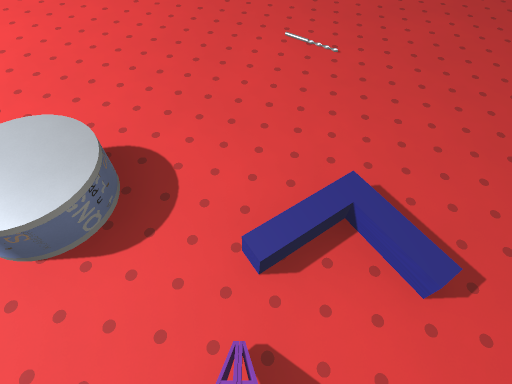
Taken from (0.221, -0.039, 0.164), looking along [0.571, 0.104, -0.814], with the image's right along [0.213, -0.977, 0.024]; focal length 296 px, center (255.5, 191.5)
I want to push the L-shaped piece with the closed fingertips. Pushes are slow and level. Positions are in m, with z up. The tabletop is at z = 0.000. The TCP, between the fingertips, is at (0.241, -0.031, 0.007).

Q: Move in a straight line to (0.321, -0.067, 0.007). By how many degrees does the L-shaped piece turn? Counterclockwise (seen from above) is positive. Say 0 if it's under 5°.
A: -9
